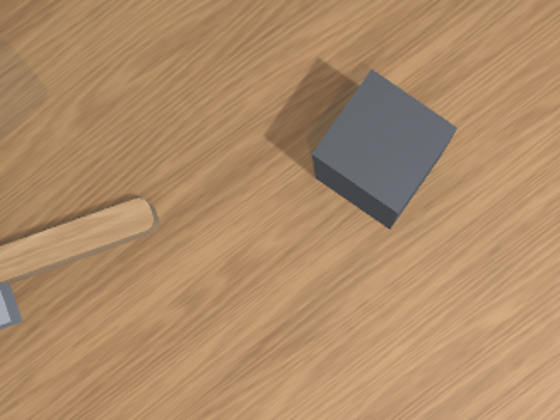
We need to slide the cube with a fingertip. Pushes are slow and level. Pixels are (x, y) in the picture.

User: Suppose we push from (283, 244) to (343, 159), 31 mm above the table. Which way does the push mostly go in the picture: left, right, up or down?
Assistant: up

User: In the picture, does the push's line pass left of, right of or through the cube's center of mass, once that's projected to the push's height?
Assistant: Left of it

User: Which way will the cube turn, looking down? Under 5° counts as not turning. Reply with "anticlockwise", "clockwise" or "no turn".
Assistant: clockwise
